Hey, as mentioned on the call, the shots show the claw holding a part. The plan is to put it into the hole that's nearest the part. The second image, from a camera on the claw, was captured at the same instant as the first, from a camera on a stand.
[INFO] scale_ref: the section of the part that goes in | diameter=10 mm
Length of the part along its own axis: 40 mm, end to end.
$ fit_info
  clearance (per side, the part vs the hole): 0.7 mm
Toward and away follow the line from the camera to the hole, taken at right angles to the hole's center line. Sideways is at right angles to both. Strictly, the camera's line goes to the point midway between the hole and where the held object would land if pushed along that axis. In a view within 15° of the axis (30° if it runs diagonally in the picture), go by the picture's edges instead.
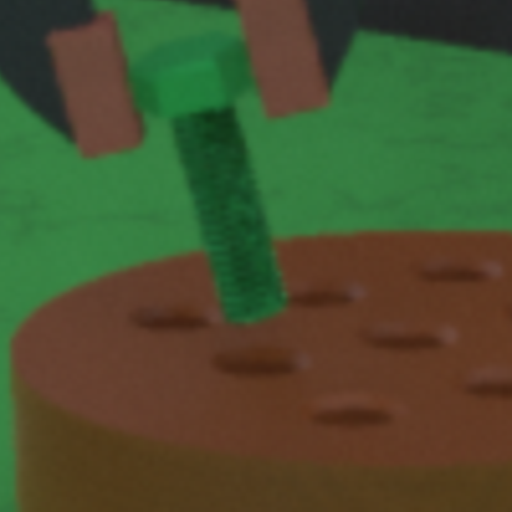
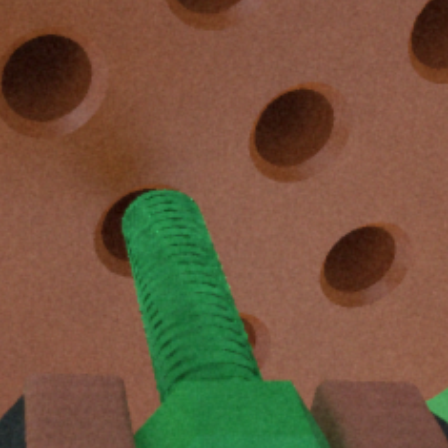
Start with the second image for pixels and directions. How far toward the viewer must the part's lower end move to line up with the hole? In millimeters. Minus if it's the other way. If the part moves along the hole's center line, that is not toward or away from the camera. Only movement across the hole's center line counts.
-5

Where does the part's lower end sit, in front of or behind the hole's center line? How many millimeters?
In front, 5 mm

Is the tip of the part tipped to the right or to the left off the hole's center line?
Right

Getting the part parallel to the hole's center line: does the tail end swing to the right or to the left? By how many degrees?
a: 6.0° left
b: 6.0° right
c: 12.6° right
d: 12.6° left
c
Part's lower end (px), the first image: (255, 311)
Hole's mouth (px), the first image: (259, 361)
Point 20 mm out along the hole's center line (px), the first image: (255, 226)
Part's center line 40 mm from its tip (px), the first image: (186, 53)
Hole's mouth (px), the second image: (146, 232)
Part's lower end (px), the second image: (161, 220)
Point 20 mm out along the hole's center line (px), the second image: (212, 326)
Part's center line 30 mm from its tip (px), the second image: (217, 412)
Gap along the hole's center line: 6 mm
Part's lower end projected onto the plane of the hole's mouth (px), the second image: (143, 197)
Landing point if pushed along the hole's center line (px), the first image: (257, 350)

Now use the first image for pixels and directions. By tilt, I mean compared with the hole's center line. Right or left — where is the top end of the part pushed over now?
It is pushed over to the left.

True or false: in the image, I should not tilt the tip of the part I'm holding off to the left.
False

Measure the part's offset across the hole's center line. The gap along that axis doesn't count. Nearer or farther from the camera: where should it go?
nearer
